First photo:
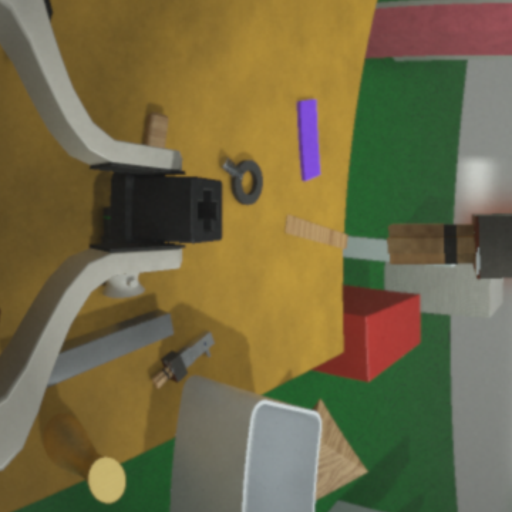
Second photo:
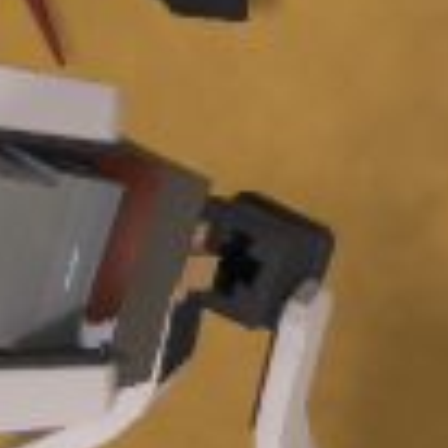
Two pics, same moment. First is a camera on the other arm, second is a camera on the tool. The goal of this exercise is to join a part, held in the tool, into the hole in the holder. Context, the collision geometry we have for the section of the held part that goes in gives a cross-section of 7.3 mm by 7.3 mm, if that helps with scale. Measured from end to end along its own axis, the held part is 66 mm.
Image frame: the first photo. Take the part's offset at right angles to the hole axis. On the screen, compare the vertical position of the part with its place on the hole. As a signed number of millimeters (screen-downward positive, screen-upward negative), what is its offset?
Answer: +6 mm

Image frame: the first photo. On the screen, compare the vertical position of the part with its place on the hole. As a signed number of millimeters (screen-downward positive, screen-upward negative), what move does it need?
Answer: -6 mm

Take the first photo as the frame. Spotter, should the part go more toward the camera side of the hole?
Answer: Yes

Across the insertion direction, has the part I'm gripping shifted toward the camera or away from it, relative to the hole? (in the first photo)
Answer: It has shifted away from the camera.
